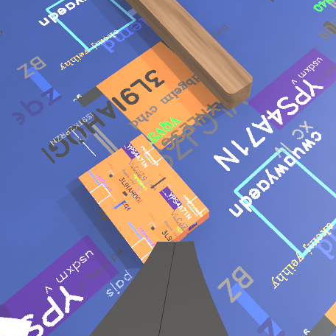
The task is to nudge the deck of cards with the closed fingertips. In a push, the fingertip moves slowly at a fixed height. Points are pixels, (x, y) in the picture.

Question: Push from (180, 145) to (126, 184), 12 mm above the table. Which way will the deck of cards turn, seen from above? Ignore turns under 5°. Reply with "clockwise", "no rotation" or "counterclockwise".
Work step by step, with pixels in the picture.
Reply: In the picture, it goes mostly left.
The center of mass is at (144, 197).
The push's line passes above the center of mass.
Pushing left, above the center of mass, turns it counterclockwise.
Answer: counterclockwise
